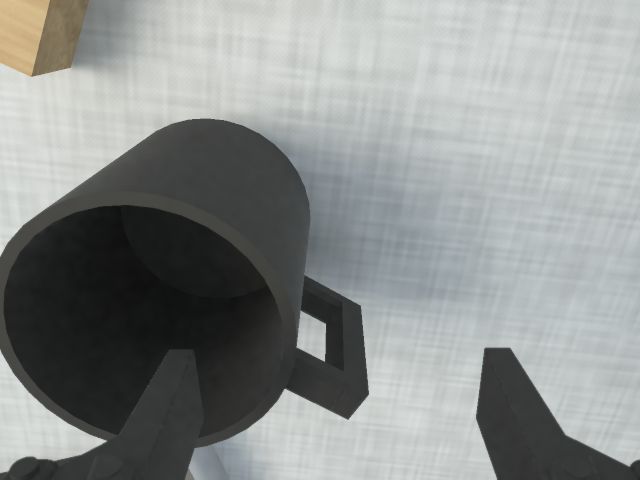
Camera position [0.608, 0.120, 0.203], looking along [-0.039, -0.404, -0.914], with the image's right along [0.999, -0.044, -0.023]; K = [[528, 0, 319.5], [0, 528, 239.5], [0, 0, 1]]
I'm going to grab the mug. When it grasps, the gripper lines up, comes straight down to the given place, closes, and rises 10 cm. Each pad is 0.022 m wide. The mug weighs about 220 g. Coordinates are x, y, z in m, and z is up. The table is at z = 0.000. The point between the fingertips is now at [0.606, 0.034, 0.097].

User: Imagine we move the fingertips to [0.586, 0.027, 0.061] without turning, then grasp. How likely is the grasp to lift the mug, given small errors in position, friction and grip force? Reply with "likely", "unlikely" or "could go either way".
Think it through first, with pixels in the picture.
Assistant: Open fingertips: [164, 330] and [383, 329]
Their height above the table: 0.061 m
Way in: clear.
The fingers overlap it by 0.026 m from their tips.
Width at the pads: 0.012 m
Once gripped, the pads press on it about 10° from head-on.
Weight: about 220 g
Center of mass: [206, 262], 0.034 m horizontally from the middle of where it's gripped
The pads can hold that.
Answer: likely

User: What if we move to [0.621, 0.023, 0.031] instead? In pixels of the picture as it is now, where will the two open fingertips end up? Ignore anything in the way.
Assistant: [283, 291] and [472, 289]

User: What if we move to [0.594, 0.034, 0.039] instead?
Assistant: [201, 278] and [400, 276]
